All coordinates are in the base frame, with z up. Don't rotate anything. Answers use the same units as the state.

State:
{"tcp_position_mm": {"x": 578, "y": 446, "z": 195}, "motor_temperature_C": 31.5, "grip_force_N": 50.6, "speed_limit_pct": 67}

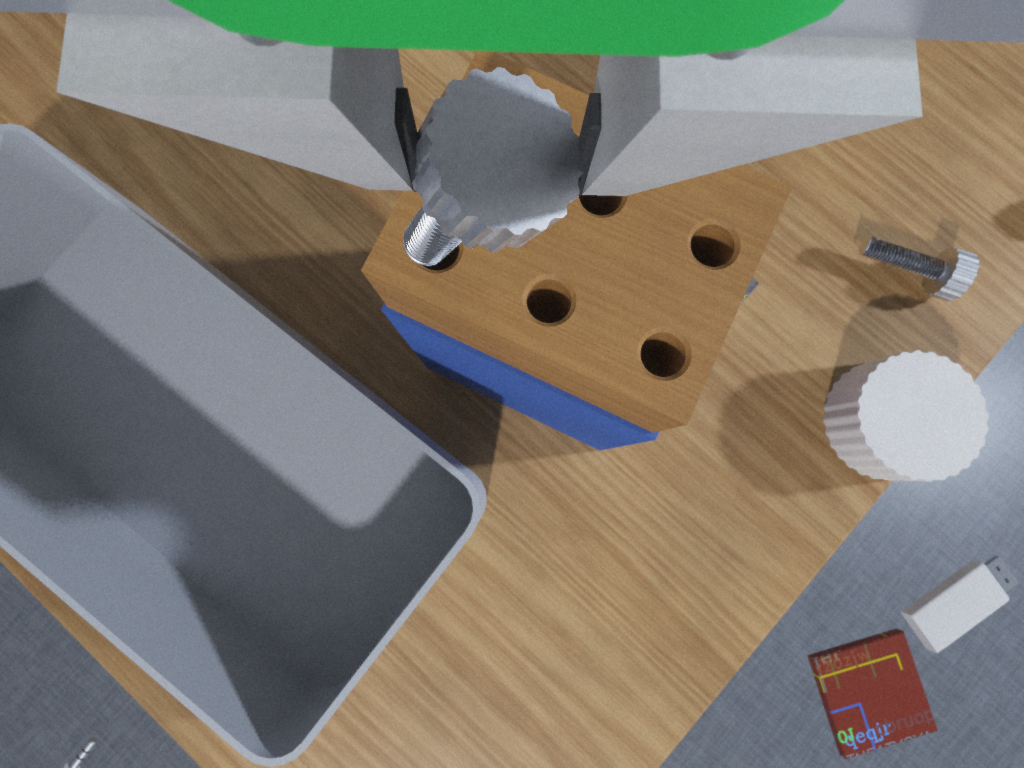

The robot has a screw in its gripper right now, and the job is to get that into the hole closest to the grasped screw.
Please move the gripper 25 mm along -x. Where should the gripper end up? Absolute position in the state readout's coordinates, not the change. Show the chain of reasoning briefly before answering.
Now at {"x": 578, "y": 446, "z": 195}
Move by {"x": -25, "y": 0, "z": 0}
x: 578 - 25 = 553
y: 446 + 0 = 446
z: 195 + 0 = 195
Answer: {"x": 553, "y": 446, "z": 195}
